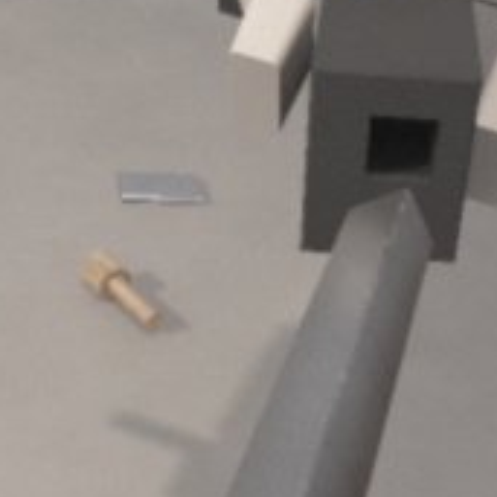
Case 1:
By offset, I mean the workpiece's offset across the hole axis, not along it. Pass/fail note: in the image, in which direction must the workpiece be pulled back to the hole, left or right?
Right
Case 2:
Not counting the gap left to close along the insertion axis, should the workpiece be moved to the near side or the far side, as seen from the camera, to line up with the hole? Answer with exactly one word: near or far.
near
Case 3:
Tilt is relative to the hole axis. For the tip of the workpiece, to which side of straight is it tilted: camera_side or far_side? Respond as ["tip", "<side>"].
["tip", "far_side"]
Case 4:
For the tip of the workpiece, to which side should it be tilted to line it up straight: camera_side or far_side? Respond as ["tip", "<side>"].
["tip", "camera_side"]
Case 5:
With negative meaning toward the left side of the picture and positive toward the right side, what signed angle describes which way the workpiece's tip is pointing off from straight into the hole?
+7.2°
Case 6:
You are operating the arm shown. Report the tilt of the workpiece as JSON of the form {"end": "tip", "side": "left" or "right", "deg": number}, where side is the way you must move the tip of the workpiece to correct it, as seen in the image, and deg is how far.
{"end": "tip", "side": "left", "deg": 7.2}
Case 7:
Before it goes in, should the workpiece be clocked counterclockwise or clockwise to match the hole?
clockwise
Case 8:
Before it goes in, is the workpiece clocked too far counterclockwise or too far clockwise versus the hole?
counterclockwise
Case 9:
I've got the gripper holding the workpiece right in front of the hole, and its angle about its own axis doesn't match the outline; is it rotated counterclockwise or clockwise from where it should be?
It's rotated 29.7° counterclockwise from where it should be.
